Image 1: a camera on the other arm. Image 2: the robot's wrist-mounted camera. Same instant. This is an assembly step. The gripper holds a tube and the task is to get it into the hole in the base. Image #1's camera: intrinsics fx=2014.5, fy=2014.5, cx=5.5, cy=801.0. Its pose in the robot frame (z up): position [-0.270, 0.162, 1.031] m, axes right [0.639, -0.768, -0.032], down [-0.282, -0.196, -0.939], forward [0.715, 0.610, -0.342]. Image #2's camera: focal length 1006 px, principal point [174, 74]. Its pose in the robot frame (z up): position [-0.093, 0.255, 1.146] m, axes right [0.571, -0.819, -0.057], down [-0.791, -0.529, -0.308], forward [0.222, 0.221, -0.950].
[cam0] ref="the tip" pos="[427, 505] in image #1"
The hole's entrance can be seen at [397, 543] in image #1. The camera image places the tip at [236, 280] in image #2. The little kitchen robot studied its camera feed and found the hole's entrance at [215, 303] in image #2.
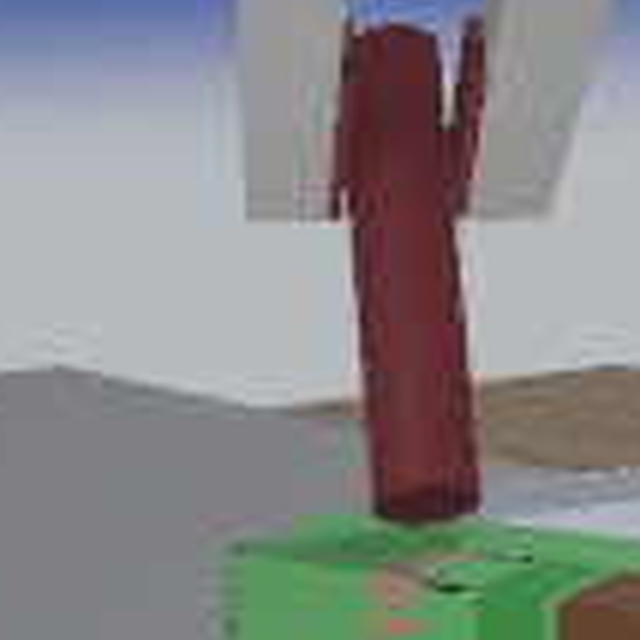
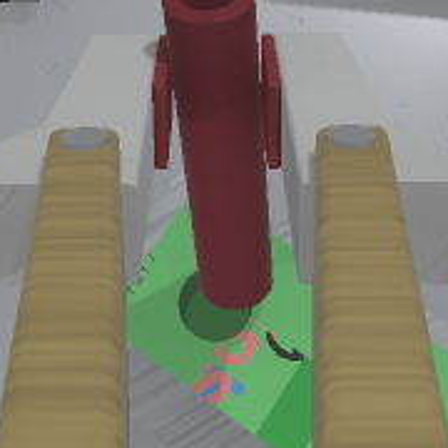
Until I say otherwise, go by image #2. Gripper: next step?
Swing the tube's rear end 3.1° right and 33.0° down in the image, pivoting on its tip. Shift the tube 3 mm left and 3 mm down in the image. Then guide it straight in.
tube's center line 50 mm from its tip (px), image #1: [390, 88]
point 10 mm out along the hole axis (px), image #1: [400, 449]
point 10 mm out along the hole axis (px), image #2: [214, 297]
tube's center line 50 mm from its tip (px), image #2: [210, 23]
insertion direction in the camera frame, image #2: [0.06, 0.31, 0.95]
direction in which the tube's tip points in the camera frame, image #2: [0.10, 0.77, 0.62]
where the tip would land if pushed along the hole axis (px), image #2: [236, 282]
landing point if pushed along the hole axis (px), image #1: [425, 535]
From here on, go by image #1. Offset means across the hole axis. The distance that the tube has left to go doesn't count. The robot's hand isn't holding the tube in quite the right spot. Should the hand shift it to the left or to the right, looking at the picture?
It should shift it to the left.
